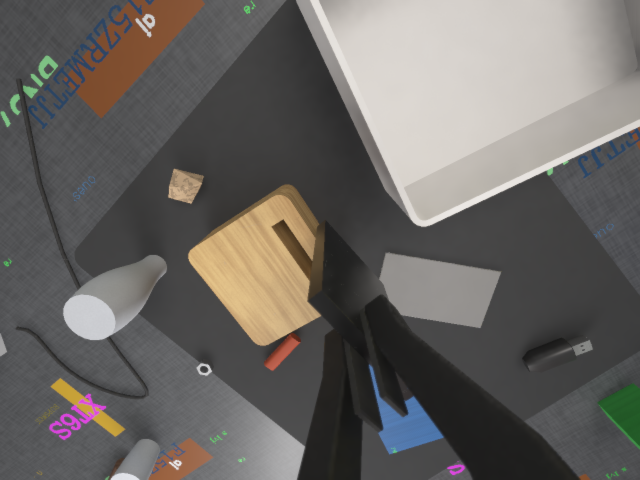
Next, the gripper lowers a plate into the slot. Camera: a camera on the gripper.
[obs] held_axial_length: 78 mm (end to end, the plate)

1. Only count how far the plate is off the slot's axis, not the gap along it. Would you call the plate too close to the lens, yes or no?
Yes
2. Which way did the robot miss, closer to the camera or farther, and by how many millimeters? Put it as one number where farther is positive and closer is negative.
-4.5 mm
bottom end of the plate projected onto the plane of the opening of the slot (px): [350, 253]
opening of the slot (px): [303, 260]
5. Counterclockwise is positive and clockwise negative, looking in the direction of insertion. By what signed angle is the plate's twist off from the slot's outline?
+9°
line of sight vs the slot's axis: 22°
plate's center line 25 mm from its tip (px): [354, 275]
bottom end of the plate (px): [351, 255]
